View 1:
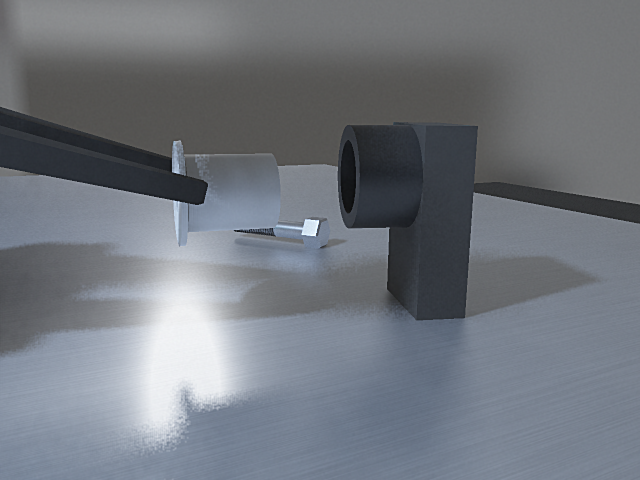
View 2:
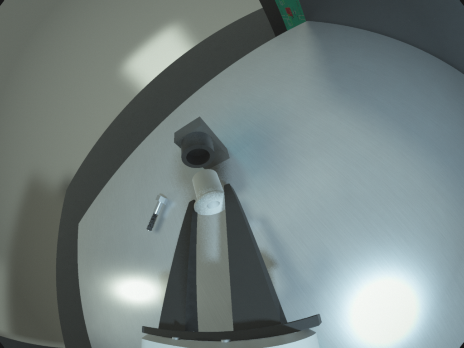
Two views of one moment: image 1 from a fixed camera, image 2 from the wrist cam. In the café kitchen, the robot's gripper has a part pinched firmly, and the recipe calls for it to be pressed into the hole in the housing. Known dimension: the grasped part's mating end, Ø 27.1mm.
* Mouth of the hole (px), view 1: [347, 177]
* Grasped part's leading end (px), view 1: [271, 190]
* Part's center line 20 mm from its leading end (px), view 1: [216, 192]
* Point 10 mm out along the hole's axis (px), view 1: [321, 177]
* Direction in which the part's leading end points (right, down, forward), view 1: [0.95, -0.05, 0.30]
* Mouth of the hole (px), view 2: [198, 157]
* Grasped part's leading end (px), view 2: [204, 178]
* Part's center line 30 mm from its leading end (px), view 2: [212, 201]
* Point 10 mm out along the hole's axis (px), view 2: [198, 163]
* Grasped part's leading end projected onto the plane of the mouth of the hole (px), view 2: [202, 158]
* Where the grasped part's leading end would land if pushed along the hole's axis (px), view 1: [348, 190]
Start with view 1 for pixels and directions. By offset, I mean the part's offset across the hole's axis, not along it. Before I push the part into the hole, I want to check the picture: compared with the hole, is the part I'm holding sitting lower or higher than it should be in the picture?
lower
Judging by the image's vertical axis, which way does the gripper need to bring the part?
Up
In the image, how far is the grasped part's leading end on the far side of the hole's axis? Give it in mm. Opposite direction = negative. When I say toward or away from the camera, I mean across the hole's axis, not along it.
-2
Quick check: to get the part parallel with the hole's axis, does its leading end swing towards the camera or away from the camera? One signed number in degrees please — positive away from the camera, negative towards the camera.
-8
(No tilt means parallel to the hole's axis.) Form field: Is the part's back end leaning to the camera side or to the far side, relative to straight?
The back end leans 8° to the camera side.
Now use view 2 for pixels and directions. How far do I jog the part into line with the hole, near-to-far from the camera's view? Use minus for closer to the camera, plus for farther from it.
-3 mm
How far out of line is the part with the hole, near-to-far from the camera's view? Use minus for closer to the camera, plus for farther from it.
+3 mm
